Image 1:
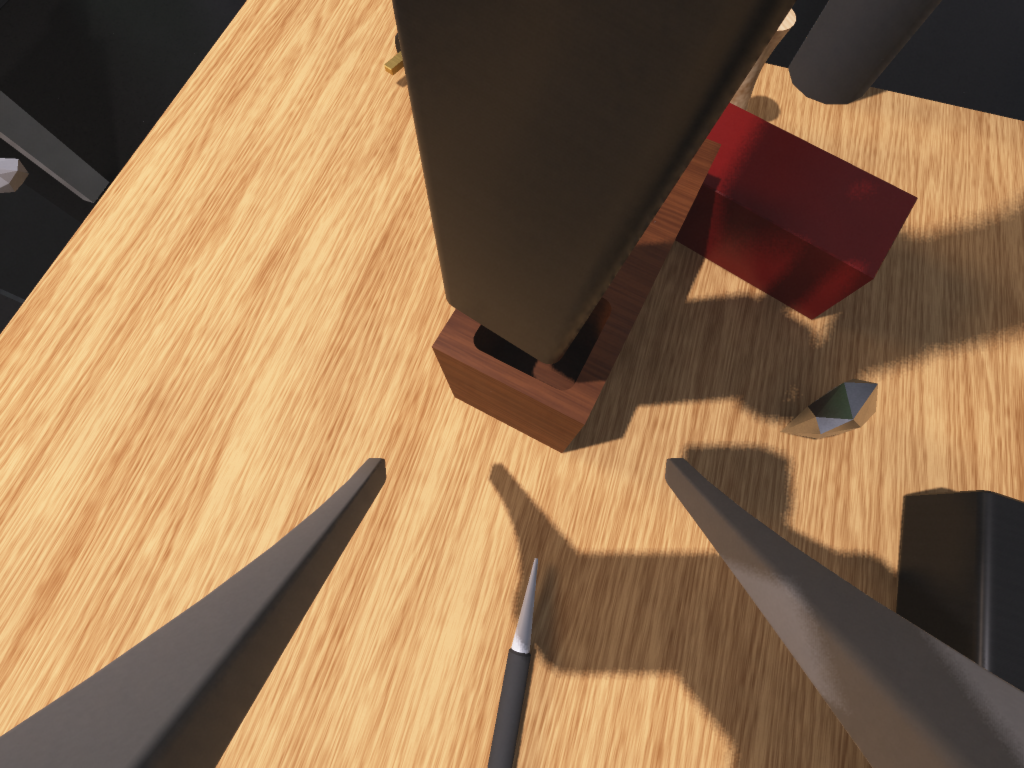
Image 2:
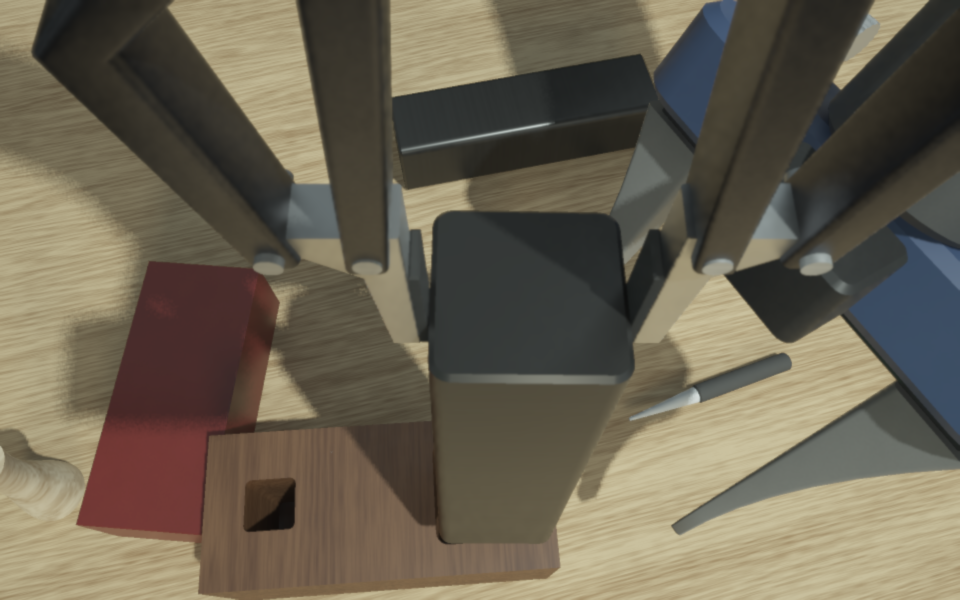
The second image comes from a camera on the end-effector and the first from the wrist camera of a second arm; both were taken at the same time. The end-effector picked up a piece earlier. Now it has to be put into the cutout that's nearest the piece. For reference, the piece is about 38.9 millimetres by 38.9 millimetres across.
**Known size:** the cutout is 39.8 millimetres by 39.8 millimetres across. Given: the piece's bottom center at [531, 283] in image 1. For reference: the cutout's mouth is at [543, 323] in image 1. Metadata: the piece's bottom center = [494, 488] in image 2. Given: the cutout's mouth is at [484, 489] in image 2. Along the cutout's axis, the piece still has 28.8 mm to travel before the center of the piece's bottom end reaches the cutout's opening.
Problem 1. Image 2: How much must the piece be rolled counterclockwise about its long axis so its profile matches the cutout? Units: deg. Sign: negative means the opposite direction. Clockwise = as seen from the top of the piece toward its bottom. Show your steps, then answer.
Across its bottom, its midline runs from [443, 488] to [545, 488]
Matched to the cutout, that would run from [443, 491] to [545, 485]
So it's rolled about 4° clockwise
Answer: 4

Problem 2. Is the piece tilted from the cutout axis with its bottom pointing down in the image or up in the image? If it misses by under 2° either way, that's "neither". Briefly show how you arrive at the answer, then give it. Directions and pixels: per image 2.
Bottom at [494, 488]
50 mm back along its center line: [502, 442]
If it were straight, that would be at [497, 459]
The difference has a component of 16.6 px up in the image
At about 3.33 px/mm, that's 16.6 / 3.33 = 5.0 mm
Its top leans asin(5.0 / 50) = 6° that way, so its bottom points down in the image
Answer: down

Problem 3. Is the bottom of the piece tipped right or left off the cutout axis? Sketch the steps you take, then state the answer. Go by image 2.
Bottom at [494, 488]
50 mm back along its center line: [502, 442]
If it were straight, that would be at [497, 459]
The difference has a component of 5.1 px right
At about 3.35 px/mm, that's 5.1 / 3.35 = 1.5 mm
Its top leans asin(1.5 / 50) = 2° that way, so its bottom points left
Answer: left

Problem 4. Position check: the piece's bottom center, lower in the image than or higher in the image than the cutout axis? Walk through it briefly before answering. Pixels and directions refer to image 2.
Bottom at [494, 488], cutout at [484, 489]
Gap along the axis ≈ 28.8 mm
Pushed straight in, it lands at [493, 501]
Its miss has a component of 11.7 px down in the image
Scale that way ≈ 2.59 px/mm
Offset = 11.7 / 2.59 = 4.5 mm
Answer: lower

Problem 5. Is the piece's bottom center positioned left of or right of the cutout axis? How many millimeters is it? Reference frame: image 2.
right, 3.6 mm

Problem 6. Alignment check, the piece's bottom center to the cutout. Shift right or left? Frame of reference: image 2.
left
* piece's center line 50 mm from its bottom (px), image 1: [562, 162]
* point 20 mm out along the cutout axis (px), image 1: [547, 296]
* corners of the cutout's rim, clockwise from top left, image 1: [520, 259], [615, 303], [568, 395], [468, 344]
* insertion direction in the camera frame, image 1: [0.00, 0.30, 0.95]
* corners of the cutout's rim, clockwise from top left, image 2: [431, 442], [530, 436], [539, 538], [436, 545]
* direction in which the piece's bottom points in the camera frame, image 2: [-0.03, 0.49, 0.87]
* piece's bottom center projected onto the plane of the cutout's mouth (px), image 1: [527, 325]

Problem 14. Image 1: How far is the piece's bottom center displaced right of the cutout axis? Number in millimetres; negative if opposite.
-5.6
